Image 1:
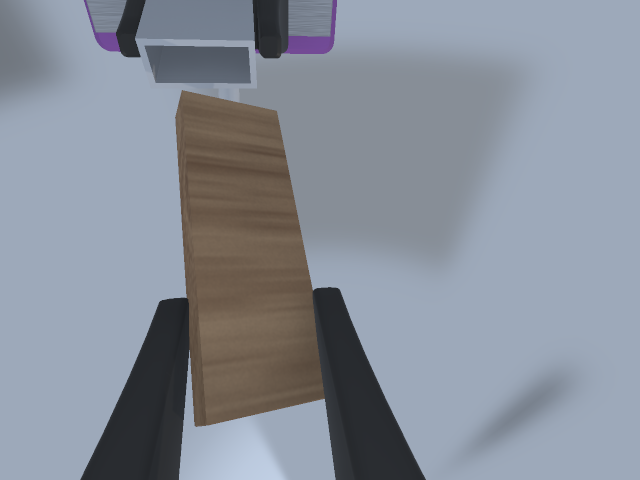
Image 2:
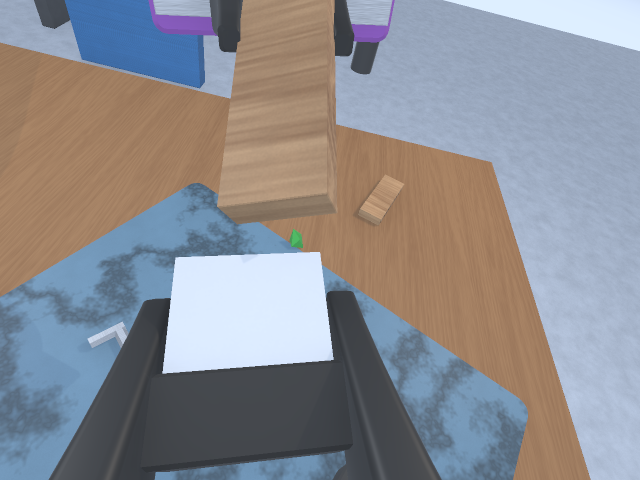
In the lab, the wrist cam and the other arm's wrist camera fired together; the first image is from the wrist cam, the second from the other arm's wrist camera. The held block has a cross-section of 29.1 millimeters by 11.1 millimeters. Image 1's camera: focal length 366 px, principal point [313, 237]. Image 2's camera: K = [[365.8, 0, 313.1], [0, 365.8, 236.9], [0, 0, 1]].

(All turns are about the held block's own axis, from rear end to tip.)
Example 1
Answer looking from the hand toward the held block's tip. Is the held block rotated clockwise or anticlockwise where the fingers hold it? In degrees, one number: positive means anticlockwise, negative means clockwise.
-22
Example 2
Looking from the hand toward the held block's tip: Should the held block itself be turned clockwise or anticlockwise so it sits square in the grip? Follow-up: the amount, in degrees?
22° anticlockwise
